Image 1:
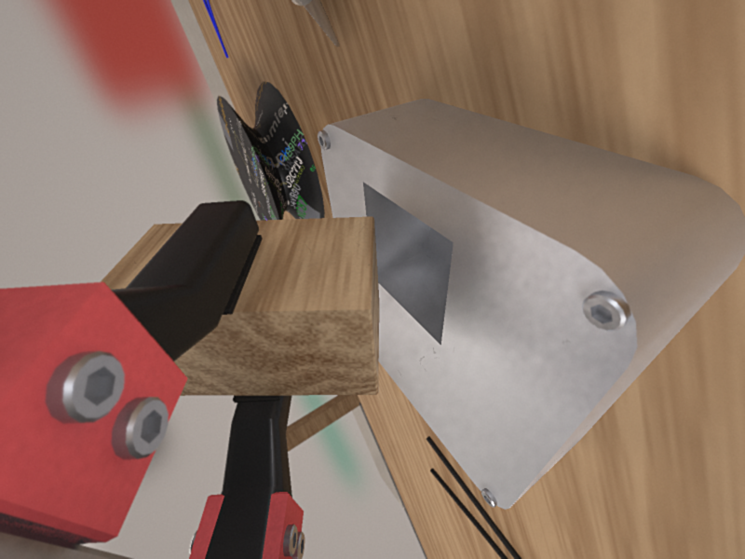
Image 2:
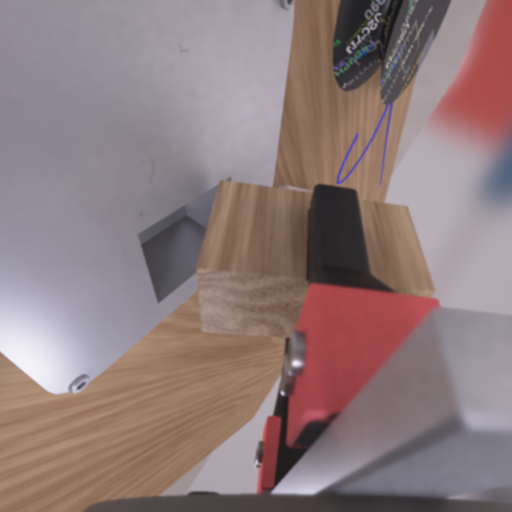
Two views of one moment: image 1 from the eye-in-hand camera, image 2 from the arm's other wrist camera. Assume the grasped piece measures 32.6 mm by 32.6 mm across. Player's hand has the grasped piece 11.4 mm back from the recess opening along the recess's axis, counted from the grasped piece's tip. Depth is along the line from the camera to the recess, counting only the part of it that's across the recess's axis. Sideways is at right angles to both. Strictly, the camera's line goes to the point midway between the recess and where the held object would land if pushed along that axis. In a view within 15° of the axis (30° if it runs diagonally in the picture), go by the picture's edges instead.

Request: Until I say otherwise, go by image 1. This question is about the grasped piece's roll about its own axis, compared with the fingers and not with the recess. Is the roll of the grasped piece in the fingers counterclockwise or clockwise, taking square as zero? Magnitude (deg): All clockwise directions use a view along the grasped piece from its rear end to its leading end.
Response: 0 degrees
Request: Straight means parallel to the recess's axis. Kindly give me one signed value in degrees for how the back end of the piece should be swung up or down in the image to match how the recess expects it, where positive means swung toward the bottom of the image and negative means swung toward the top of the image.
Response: +26°
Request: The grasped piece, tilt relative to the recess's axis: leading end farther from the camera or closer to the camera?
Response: closer
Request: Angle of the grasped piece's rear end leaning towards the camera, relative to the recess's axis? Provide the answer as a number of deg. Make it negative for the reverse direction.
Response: -23
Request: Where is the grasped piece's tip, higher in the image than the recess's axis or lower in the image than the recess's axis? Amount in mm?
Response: lower, 6.4 mm
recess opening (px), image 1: x=402, y=264
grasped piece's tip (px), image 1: x=376, y=304
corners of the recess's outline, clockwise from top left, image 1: x=362, y=181, x=453, y=242, x=441, y=345, x=372, y=276
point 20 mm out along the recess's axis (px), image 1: x=336, y=296
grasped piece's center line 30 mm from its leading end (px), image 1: x=262, y=306
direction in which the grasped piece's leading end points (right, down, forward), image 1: [1.00, -0.02, -0.06]
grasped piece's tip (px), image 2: x=210, y=255
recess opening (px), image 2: x=194, y=240
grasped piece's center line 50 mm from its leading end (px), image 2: x=369, y=272
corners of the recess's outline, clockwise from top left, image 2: x=137, y=234, x=231, y=176, x=230, y=244, x=158, y=303
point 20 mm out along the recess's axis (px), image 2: x=241, y=273
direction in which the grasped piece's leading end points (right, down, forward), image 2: [-0.98, -0.12, -0.16]
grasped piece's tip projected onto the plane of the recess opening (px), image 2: x=183, y=236
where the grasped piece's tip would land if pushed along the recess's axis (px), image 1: x=411, y=286
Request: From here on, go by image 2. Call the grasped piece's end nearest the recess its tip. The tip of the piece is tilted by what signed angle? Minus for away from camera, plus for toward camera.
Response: +19°
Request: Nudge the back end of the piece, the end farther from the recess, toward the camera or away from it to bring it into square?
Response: Toward the camera
